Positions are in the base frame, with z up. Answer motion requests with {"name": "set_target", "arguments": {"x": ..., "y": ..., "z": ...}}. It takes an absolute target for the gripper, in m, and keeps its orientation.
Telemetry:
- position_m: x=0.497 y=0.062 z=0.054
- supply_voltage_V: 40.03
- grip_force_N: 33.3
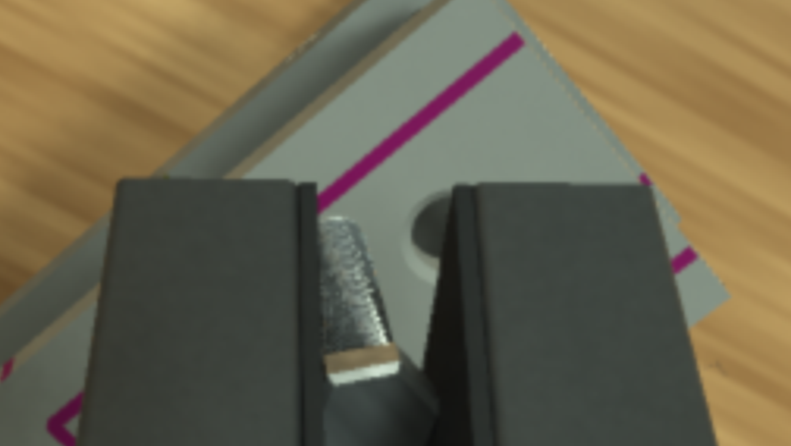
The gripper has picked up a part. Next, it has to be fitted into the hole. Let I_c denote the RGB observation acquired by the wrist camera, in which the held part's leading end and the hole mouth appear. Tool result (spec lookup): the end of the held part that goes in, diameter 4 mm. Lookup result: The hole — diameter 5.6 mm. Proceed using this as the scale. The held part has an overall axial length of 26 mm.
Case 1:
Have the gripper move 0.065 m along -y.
{"name": "set_target", "arguments": {"x": 0.497, "y": -0.003, "z": 0.054}}
